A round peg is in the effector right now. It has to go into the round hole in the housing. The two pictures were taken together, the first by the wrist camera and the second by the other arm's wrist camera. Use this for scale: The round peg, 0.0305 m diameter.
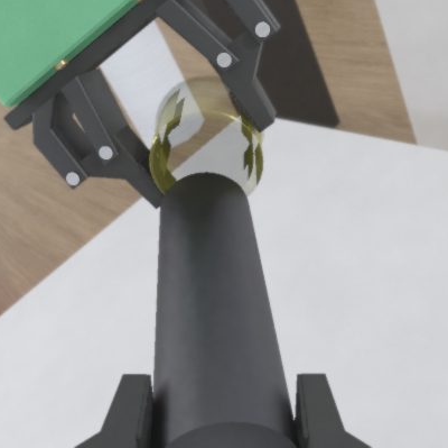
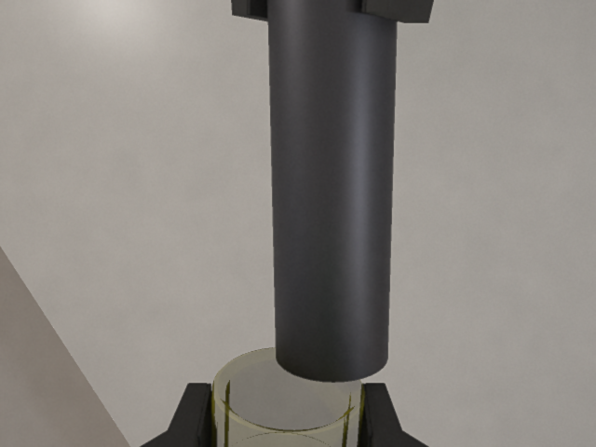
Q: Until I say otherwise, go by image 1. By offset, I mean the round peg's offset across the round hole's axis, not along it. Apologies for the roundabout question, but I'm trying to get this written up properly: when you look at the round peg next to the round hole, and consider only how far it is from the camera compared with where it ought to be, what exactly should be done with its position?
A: Move it closer to the camera
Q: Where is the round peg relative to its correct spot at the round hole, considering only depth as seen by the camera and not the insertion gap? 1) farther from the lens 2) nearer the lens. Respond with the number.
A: 1
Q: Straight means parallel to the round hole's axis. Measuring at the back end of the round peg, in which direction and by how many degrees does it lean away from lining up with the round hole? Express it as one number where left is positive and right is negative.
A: -5°
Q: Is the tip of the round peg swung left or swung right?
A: It's swung left.
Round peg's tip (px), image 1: (205, 212)
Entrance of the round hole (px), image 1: (206, 164)
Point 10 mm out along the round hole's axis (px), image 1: (204, 178)
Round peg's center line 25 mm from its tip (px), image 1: (208, 254)
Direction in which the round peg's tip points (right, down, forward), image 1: [-0.08, -0.47, 0.88]
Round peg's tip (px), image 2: (331, 353)
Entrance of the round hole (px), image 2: (288, 384)
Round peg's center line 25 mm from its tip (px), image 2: (331, 265)
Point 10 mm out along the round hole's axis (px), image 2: (291, 347)
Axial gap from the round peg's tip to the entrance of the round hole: 1.5 mm
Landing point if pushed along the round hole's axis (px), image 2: (331, 358)
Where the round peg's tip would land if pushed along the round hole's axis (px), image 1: (205, 209)
